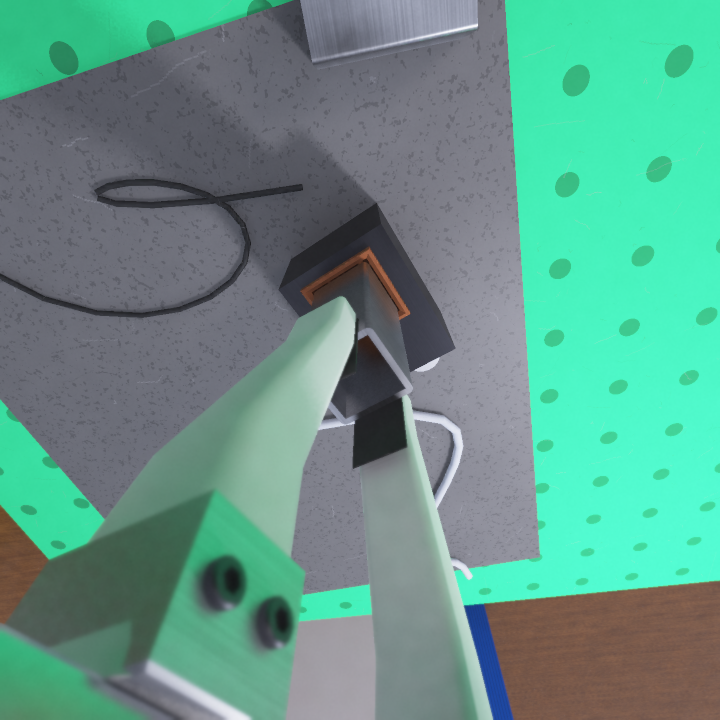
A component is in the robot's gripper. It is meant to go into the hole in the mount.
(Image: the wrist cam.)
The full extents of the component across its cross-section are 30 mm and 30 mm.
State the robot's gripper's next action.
It's lined up and straight, so push it straight in.
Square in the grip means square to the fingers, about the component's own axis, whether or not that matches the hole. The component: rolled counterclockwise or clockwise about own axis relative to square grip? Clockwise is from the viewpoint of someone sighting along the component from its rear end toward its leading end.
counterclockwise
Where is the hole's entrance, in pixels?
(356, 303)
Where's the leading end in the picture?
(355, 302)
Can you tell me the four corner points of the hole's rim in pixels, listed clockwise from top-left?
(311, 294), (366, 259), (400, 312), (347, 342)
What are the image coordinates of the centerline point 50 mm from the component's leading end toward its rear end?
(356, 356)
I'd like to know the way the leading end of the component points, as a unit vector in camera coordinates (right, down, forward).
[-0.01, -0.52, 0.86]
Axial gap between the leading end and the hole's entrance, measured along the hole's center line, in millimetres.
0.2 mm
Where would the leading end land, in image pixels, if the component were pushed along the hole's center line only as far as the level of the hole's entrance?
(355, 302)
